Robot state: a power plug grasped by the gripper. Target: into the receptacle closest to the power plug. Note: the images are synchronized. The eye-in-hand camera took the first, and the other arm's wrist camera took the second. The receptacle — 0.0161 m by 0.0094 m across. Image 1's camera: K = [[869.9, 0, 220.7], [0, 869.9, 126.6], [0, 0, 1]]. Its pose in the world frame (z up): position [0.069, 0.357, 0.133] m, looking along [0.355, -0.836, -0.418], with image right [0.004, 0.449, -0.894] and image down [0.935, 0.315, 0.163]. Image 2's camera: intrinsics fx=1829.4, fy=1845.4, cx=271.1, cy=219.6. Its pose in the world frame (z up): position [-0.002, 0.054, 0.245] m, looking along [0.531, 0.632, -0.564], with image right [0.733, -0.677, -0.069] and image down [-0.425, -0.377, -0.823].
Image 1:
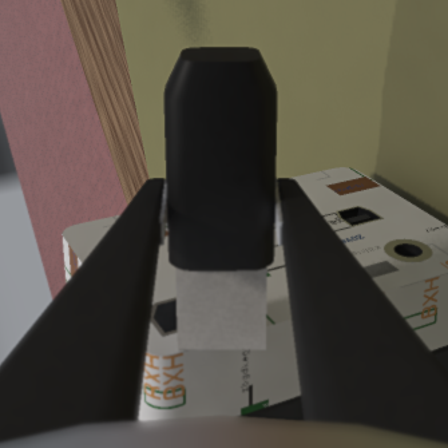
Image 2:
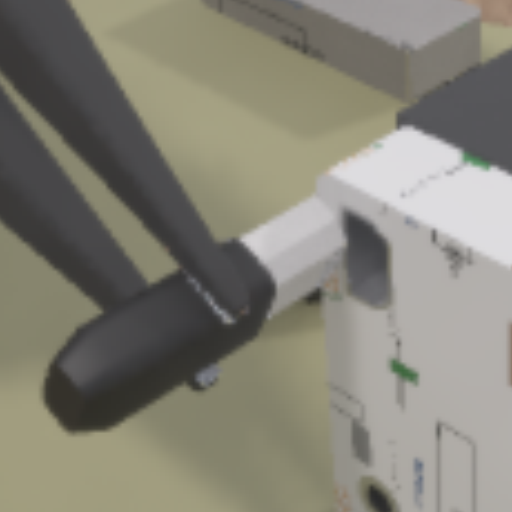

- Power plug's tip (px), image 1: [221, 336]
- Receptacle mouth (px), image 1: [193, 309]
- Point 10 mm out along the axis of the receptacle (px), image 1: [193, 263]
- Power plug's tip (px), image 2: [321, 241]
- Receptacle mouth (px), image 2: [367, 262]
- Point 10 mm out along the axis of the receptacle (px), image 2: [322, 290]
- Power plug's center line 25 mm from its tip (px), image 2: [206, 311]
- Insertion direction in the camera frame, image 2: [0.73, -0.43, 0.53]
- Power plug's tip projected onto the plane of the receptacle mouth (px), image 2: [322, 241]
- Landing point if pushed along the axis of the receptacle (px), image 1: [221, 336]
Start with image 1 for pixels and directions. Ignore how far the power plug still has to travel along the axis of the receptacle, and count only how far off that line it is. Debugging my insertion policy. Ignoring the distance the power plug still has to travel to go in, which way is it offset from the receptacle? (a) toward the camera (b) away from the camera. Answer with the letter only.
a
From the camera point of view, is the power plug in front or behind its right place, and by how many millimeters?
In front, 9.1 mm
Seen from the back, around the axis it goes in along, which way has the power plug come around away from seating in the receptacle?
Clockwise
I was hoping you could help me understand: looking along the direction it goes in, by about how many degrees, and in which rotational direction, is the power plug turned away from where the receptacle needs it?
27° clockwise
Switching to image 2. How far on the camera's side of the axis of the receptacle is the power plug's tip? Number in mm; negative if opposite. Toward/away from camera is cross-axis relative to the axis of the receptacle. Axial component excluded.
-8.0
